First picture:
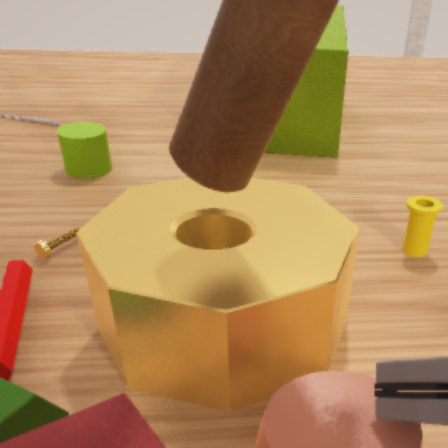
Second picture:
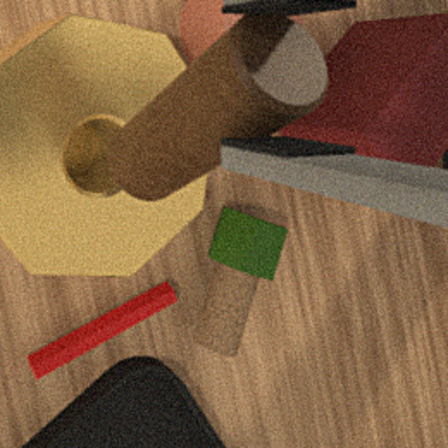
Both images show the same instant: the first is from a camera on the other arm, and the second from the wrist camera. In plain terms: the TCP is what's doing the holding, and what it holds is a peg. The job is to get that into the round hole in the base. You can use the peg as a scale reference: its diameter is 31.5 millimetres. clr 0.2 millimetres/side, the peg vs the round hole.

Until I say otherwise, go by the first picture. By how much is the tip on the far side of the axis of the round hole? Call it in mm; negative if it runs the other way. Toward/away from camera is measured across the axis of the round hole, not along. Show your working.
The first picture: tip at (208,168), round hole at (213,227)
The second picture: tip at (143,162), round hole at (101,156)
Let g be the gap along the axis, d the offset away from the first picture's camera, and s the offset to the right in the first picture
s ≈ -1.0 mm
In the first picture it looks 21.6 mm out along the axis: 0.89 g + 0.46 d = 21.6
In the second picture it looks 16.3 mm out along the axis: 0.38 g - 0.76 d - 0.52 s = 16.3
Solving: g = 27.8 mm, d = -6.9 mm
So: -6.9
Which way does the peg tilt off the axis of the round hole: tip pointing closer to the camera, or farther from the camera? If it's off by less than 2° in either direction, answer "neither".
Farther
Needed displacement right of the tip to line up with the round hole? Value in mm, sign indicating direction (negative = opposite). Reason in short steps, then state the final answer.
Tip at (208,168), round hole at (213,227)
Gap along the axis ≈ 27.8 mm
Pushed straight in, it lands at (211,235)
Its miss has a component of 2.5 px left
Scale that way ≈ 2.45 px/mm
Offset = 2.5 / 2.45 = 1.0 mm
So: 1.0
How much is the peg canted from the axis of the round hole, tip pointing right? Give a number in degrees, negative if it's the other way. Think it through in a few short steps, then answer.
Tip at (208,168)
50 mm back along its center line: (265,34)
If it were straight, that would be at (199,10)
The difference has a component of 64.7 px right
At about 3.18 px/mm, that's 64.7 / 3.18 = 20.3 mm
Its rear end leans asin(20.3 / 50) = 24° that way, so its tip points left
So: -24
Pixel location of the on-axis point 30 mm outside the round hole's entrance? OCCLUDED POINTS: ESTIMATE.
(210,155)
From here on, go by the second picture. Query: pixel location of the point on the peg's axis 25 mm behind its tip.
(172,141)
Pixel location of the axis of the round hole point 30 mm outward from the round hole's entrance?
(130,166)
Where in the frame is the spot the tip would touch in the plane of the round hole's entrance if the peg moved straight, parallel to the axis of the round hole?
(116,154)
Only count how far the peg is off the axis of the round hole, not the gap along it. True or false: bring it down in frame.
True
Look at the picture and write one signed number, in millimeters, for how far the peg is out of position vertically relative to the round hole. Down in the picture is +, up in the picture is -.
-2.8 mm
